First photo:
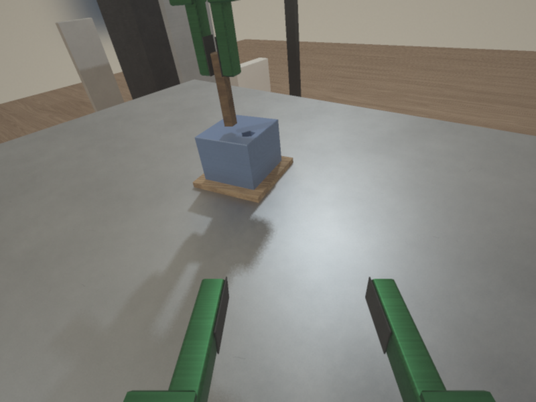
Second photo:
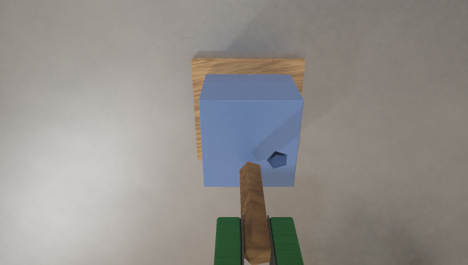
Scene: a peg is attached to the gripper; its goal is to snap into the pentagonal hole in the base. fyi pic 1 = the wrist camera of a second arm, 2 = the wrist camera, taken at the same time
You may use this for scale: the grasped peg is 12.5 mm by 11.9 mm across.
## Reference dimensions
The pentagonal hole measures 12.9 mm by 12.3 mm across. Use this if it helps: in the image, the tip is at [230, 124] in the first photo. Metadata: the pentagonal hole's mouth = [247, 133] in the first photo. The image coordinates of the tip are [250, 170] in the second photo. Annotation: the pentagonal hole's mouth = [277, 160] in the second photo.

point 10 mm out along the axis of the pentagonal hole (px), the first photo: [246, 123]
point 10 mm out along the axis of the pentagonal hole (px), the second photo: [280, 169]
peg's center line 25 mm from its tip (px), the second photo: [252, 198]
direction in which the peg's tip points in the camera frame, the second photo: [0.00, -0.47, 0.88]
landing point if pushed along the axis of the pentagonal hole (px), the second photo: [250, 162]
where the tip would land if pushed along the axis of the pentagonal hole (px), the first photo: [231, 132]
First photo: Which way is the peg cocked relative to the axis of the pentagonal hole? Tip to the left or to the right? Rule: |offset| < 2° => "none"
none
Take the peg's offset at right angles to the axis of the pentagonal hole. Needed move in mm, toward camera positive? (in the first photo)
8.9 mm
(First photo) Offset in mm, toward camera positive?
-8.9 mm
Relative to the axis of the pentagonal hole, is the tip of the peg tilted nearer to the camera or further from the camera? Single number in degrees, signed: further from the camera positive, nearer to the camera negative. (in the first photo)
0
